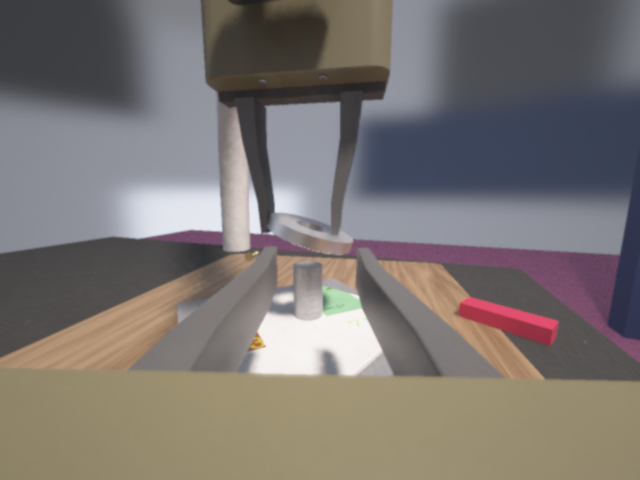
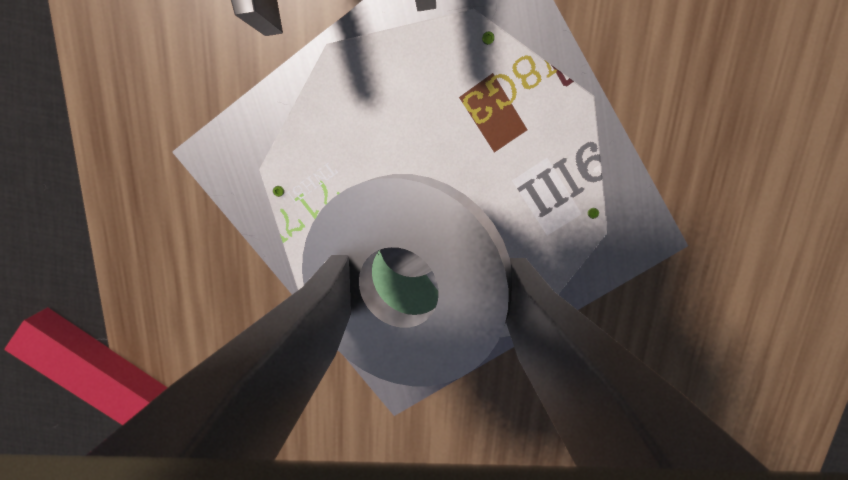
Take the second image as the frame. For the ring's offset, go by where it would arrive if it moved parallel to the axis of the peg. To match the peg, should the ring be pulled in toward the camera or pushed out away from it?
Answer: Pulled in
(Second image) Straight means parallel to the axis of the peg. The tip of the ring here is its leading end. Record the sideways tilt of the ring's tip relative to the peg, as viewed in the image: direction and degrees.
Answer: Right, 18°
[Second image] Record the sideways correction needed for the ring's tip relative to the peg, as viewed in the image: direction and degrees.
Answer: Left, 18°
